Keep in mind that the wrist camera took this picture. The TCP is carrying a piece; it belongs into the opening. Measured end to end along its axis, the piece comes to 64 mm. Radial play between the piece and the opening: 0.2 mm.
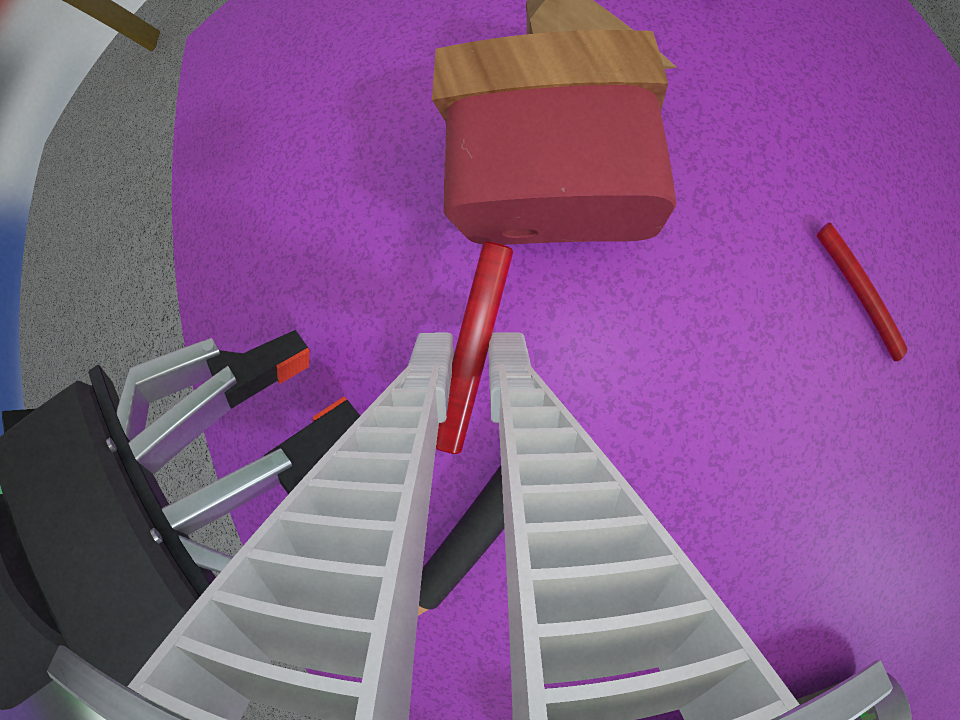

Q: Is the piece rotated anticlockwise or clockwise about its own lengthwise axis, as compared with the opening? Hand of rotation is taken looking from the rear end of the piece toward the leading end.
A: clockwise

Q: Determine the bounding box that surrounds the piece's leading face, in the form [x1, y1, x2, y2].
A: [485, 241, 511, 249]

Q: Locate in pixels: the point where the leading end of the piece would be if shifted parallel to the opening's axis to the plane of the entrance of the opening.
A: (498, 233)

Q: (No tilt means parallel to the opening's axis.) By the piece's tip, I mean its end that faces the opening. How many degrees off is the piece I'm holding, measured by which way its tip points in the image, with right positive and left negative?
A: 15°

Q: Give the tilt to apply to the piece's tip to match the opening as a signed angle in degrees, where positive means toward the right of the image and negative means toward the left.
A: -15°

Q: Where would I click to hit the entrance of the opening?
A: (520, 233)

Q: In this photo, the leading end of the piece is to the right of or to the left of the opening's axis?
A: left

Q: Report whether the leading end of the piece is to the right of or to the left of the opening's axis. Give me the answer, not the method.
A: left

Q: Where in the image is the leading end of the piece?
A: (498, 245)

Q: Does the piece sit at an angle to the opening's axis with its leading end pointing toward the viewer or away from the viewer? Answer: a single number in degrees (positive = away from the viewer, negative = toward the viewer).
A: -4

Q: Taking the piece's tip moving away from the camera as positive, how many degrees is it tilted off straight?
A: -4°

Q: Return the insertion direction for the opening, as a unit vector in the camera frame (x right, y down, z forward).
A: [0.00, -1.00, 0.00]

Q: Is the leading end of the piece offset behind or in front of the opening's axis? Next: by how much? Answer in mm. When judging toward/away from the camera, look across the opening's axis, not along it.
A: in front, 0.6 mm

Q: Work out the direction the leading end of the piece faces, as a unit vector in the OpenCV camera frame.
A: [0.25, -0.96, -0.08]
